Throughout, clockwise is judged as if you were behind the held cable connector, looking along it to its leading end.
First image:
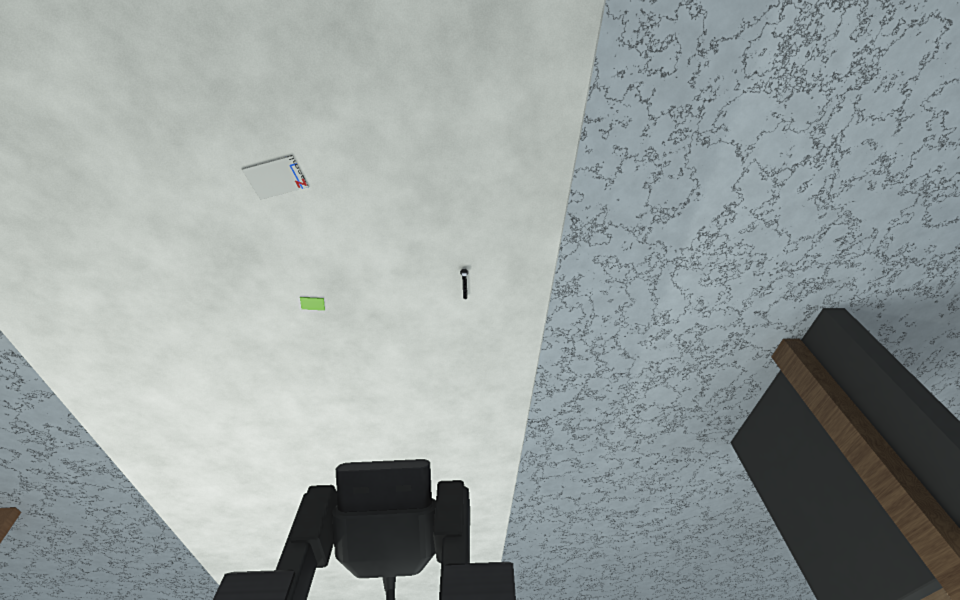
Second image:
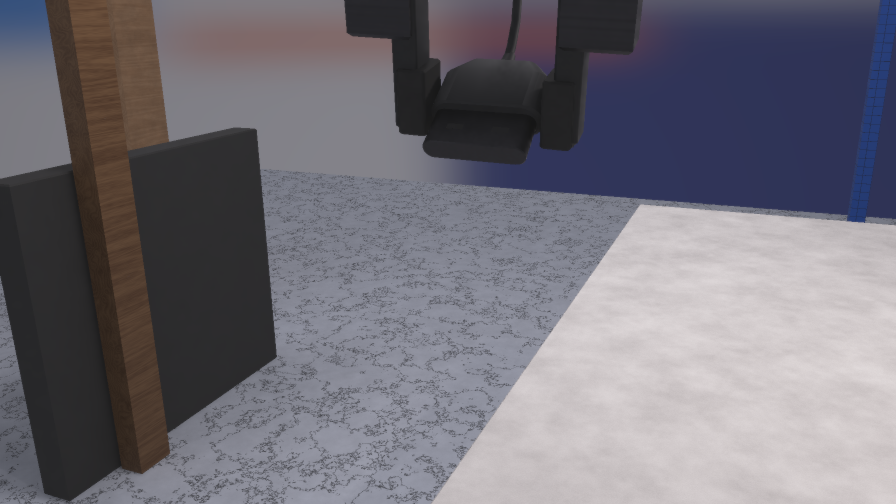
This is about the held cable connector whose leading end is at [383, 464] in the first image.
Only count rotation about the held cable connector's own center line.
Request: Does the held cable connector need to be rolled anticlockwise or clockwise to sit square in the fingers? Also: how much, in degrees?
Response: 2° anticlockwise
